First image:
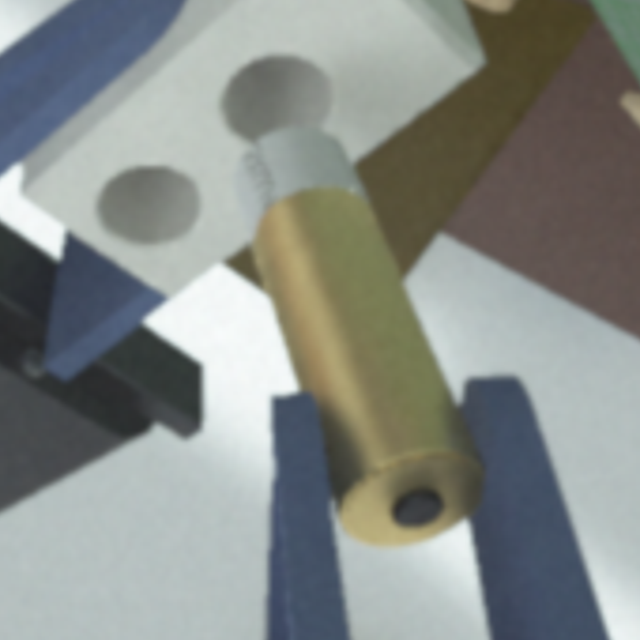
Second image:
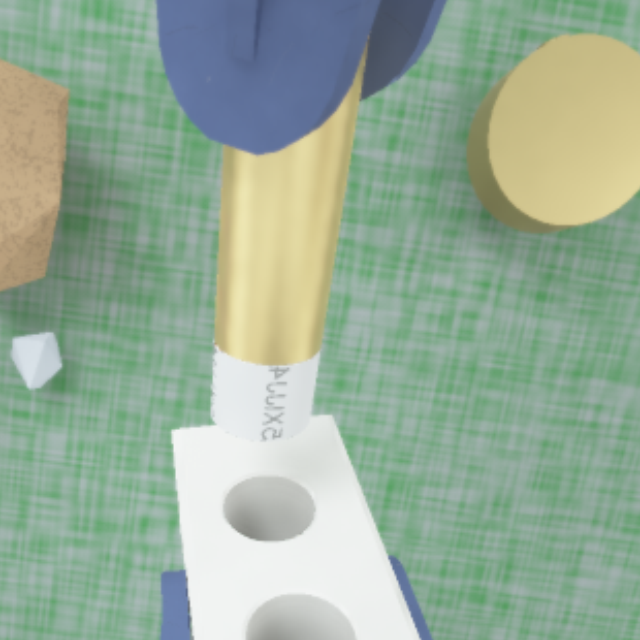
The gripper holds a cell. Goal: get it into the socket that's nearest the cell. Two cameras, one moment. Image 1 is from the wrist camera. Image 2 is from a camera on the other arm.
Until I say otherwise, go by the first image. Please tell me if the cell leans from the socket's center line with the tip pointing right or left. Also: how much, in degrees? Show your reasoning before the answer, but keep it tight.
Tip at (290, 173)
50 mm back along its center line: (415, 503)
If it were straight, that would be at (343, 515)
The difference has a component of 73.1 px right
At about 11.03 px/mm, that's 73.1 / 11.03 = 6.6 mm
Its back end leans asin(6.6 / 50) = 8° that way, so its tip points left
Final answer: left, 8°
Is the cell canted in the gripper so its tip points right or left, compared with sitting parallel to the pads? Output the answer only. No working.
left
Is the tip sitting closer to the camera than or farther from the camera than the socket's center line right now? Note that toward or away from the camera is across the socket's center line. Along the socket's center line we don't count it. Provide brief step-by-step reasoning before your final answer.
The first image: tip at (290, 173), socket at (278, 104)
The second image: tip at (259, 415), socket at (269, 504)
Let g be the gap along the axis, d the offset away from the first image's camera, and s the offset to the right in the first image
s ≈ 0.2 mm
In the first image it looks 8.4 mm out along the axis: 0.58 g + 0.81 d = 8.4
In the second image it looks 12.8 mm out along the axis: 0.69 g - 0.29 d + 0.66 s = 12.8
Solving: g = 17.5 mm, d = -2.1 mm
Final answer: closer
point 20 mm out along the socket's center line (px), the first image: (292, 200)
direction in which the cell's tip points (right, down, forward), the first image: [-0.18, -0.66, 0.73]
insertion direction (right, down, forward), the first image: [-0.05, -0.68, 0.73]
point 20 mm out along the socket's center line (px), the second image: (273, 406)
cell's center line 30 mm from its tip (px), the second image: (281, 197)
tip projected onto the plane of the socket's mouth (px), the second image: (257, 499)
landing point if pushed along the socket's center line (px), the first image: (277, 90)
